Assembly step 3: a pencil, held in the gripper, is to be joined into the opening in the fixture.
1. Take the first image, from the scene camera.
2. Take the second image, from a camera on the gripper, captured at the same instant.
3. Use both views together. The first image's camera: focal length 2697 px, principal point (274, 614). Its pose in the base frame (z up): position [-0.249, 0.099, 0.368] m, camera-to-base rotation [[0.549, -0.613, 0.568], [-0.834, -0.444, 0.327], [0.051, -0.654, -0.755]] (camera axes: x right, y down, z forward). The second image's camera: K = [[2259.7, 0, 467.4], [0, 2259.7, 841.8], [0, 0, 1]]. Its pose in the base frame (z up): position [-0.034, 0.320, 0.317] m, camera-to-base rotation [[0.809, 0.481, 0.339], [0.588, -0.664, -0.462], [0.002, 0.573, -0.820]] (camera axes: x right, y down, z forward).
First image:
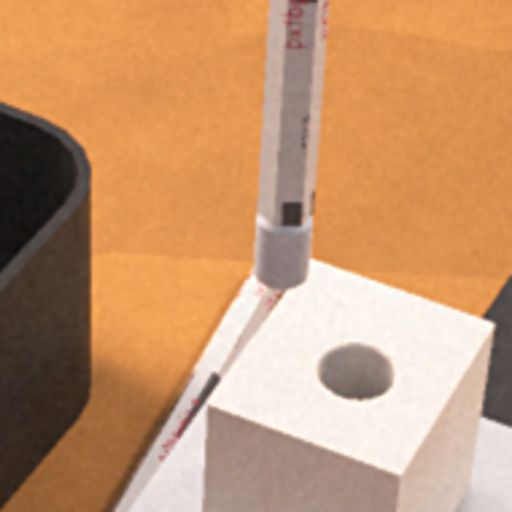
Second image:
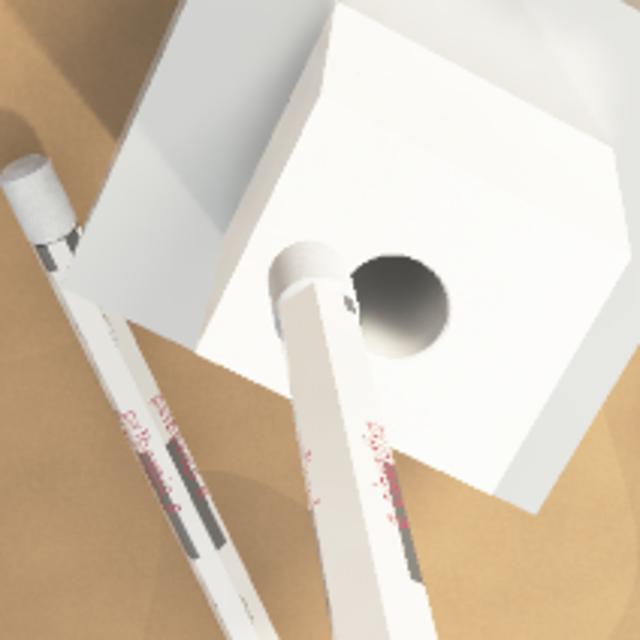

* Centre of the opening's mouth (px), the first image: (357, 371)
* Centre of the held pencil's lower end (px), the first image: (280, 279)
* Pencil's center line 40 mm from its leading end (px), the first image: (297, 31)
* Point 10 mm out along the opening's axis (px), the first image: (361, 323)
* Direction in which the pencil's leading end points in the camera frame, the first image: [-0.05, 0.75, 0.66]
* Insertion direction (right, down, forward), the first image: [-0.05, 0.65, 0.76]
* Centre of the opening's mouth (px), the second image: (393, 309)
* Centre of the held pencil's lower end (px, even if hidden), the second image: (307, 276)
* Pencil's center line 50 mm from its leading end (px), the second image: (357, 513)
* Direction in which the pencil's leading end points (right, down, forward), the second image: [-0.13, -0.57, 0.81]
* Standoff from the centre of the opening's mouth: 25.4 mm
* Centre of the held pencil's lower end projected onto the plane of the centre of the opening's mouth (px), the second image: (321, 188)
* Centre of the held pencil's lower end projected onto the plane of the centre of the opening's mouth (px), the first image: (272, 405)
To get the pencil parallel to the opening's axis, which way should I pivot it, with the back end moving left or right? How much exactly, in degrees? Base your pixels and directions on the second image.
Left, 8 deg
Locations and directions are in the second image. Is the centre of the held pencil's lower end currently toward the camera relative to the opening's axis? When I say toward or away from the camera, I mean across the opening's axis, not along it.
Yes
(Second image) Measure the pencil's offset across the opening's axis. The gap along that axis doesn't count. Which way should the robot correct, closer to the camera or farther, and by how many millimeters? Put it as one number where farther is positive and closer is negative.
+12.3 mm
